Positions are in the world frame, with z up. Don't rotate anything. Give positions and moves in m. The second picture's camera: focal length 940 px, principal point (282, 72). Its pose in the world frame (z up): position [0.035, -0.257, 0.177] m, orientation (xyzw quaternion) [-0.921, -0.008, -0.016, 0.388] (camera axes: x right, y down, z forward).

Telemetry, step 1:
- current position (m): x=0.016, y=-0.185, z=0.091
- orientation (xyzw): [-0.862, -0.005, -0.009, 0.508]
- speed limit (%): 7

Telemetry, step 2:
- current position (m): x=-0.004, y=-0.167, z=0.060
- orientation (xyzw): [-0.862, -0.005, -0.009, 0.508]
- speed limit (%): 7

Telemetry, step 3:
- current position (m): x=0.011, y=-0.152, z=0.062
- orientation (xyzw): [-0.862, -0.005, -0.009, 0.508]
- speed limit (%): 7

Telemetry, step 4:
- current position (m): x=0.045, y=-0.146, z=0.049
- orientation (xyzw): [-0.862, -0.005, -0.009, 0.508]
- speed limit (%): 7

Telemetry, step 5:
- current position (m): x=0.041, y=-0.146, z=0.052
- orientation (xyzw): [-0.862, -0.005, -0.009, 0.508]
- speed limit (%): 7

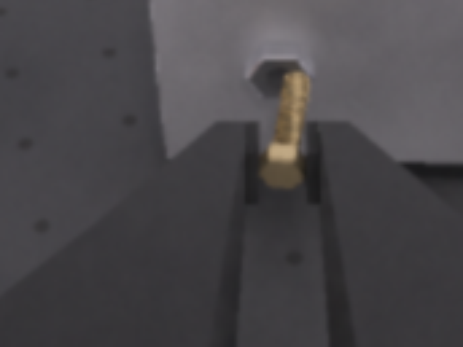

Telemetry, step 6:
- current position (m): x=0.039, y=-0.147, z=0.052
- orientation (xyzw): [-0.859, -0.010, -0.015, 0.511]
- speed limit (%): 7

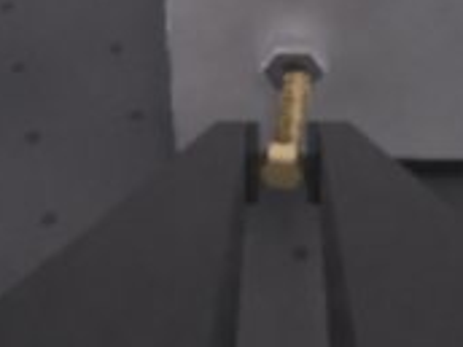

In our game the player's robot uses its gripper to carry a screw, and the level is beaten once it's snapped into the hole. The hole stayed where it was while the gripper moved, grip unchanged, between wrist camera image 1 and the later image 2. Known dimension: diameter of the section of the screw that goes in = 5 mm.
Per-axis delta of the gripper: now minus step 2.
x=0.043, y=0.020, z=-0.008
